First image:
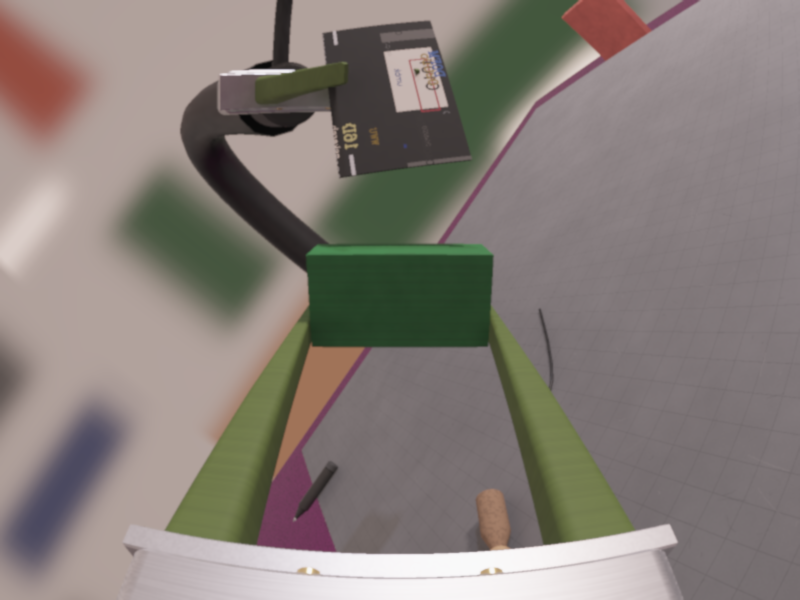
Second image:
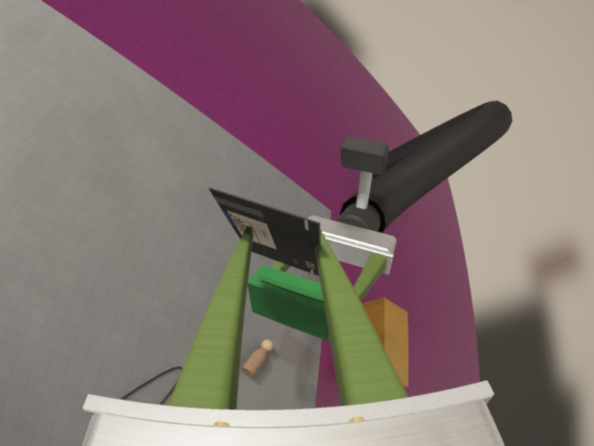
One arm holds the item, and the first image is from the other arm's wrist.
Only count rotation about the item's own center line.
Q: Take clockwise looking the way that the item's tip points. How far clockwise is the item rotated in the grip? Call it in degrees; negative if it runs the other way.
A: 24

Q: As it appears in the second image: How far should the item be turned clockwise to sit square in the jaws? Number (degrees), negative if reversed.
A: -24

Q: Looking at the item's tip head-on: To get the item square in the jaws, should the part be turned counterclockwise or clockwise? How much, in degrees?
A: 24° clockwise

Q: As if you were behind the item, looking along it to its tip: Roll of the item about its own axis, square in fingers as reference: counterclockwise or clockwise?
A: clockwise
